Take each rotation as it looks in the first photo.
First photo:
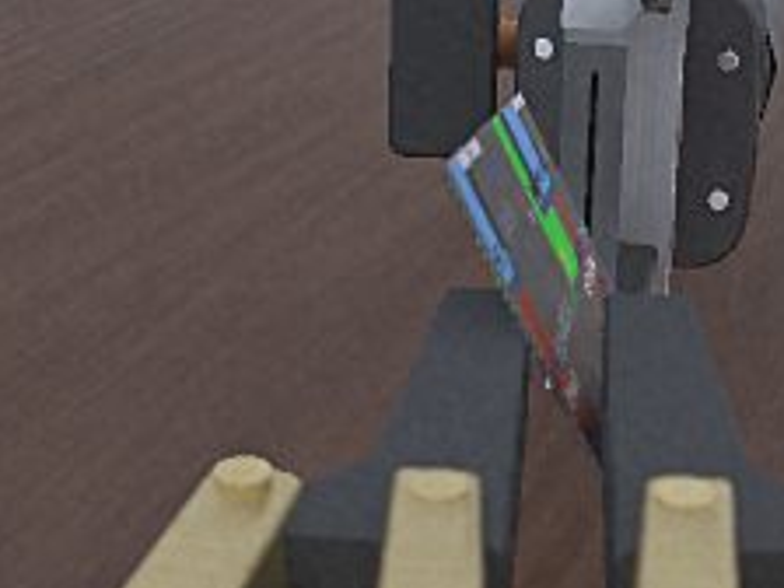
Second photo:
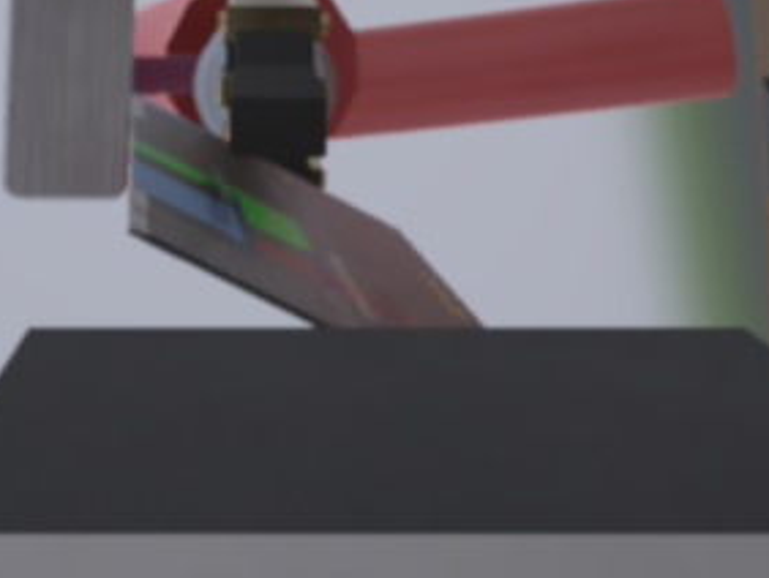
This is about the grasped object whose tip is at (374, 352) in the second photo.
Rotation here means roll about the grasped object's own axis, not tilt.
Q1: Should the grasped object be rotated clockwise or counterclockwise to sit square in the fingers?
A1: clockwise
